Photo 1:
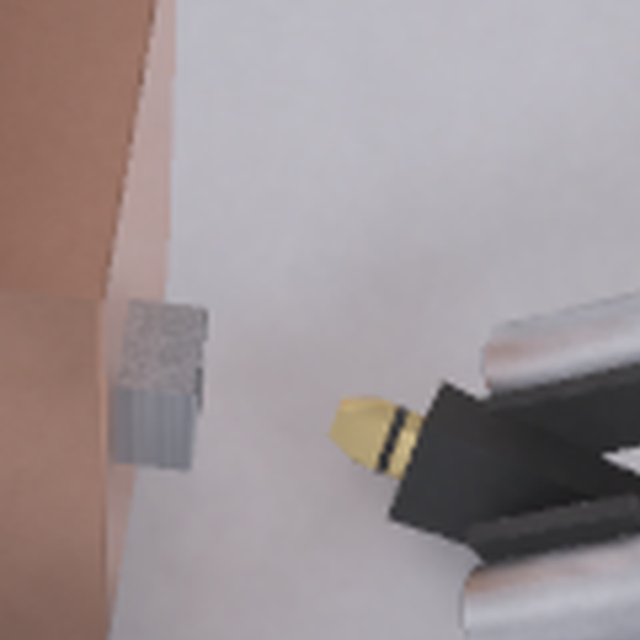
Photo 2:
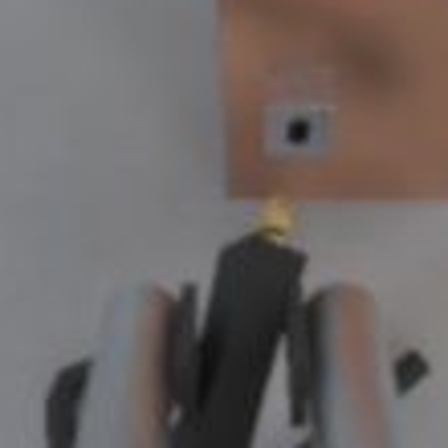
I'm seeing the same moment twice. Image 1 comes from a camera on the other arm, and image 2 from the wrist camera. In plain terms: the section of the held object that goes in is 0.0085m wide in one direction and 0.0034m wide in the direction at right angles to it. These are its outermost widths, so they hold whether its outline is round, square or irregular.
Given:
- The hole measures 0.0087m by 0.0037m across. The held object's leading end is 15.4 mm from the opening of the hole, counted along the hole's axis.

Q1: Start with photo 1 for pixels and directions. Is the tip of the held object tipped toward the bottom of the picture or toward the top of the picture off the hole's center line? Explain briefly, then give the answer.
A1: Tip at (335, 417)
20 mm back along its center line: (504, 486)
If it were straight, that would be at (515, 441)
The difference has a component of 45.7 px toward the bottom of the picture
At about 9.09 px/mm, that's 45.7 / 9.09 = 5.0 mm
Its tail end leans asin(5.0 / 20) = 14° that way, so its tip points toward the top of the picture
Final answer: up
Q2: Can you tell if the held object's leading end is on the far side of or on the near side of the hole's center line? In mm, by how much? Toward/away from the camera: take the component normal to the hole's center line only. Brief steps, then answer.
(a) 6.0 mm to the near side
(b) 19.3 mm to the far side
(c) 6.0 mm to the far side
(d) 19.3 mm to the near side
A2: Photo 1: tip at (335, 417), hole at (200, 391)
Photo 2: tip at (277, 199), hole at (298, 132)
Let g be the gap along the axis, d the offset away from photo 1's camera, and s the offset downward in photo 1
s ≈ 1.0 mm
In photo 1 it looks 15.1 mm out along the axis: 1.0 g + 0.04 d = 15.1
In photo 2 it looks -3.7 mm across the axis (right is positive): 0.47 d - 0.88 s = -3.7
Solving: g = 15.3 mm, d = -6.0 mm
Final answer: a
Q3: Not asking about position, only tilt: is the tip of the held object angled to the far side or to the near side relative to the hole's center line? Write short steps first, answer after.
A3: If it were straight, the held object would be seen about 91° from end-on
It's seen about 86° from end-on
Its tail end leans 91 - 86 = 5° to the near side, so its tip points to the far side
Final answer: far side
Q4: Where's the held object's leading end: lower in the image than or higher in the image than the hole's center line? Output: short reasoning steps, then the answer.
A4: Tip at (335, 417), hole at (200, 391)
Gap along the axis ≈ 15.4 mm
Pushed straight in, it lands at (196, 399)
Its miss has a component of 9.0 px toward the bottom of the picture
Scale that way ≈ 8.96 px/mm
Offset = 9.0 / 8.96 = 1.0 mm
Final answer: lower
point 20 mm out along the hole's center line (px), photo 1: (376, 413)
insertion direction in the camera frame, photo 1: [-0.99, -0.13, 0.06]
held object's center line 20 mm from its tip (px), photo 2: (246, 314)
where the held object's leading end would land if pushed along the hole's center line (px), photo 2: (276, 118)
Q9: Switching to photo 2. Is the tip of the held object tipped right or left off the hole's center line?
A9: right
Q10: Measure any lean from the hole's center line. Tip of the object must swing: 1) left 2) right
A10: 1
